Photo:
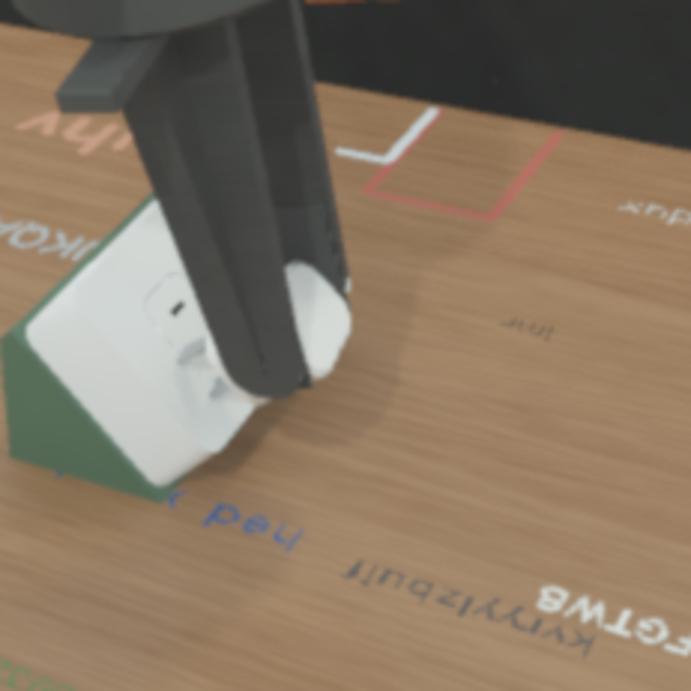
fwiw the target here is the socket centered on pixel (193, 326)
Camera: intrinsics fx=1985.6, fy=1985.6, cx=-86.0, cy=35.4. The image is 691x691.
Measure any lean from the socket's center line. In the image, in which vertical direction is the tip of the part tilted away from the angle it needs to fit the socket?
Up
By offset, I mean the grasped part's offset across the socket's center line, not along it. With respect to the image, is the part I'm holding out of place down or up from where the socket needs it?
down
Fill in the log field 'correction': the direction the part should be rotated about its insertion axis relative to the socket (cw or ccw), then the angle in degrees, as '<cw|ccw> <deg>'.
cw 10
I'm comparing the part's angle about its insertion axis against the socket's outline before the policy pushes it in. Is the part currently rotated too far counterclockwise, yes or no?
Yes.
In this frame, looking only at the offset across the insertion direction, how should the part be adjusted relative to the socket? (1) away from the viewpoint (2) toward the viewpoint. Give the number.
1
